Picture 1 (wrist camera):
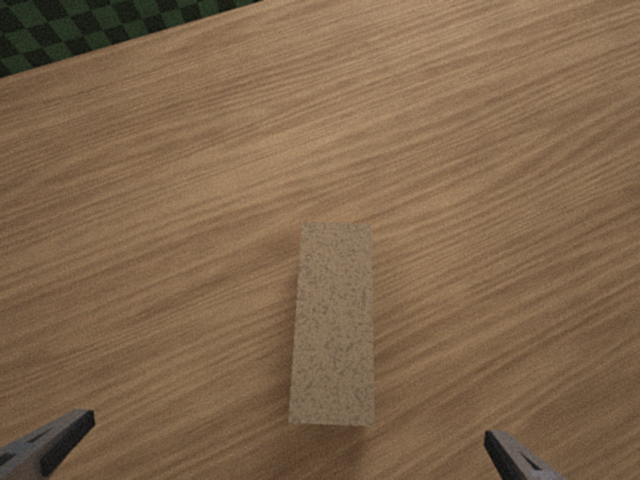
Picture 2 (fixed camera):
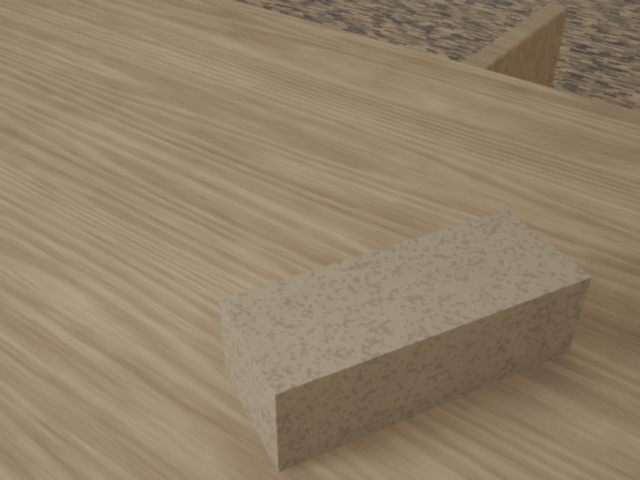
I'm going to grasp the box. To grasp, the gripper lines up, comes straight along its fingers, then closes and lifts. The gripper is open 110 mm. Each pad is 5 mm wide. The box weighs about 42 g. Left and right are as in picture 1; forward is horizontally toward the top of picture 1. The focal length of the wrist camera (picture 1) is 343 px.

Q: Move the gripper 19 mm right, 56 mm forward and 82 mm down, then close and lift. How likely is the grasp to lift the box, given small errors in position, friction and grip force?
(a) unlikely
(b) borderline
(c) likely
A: a

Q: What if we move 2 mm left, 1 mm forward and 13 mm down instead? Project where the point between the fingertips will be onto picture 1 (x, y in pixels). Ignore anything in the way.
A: [284, 420]

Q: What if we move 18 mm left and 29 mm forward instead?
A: [233, 323]

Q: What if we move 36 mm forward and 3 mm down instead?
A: [291, 301]

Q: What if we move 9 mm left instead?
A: [253, 426]

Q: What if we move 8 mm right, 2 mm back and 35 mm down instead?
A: [316, 422]

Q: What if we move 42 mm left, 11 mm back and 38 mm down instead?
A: [183, 449]

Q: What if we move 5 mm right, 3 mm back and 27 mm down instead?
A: [309, 428]
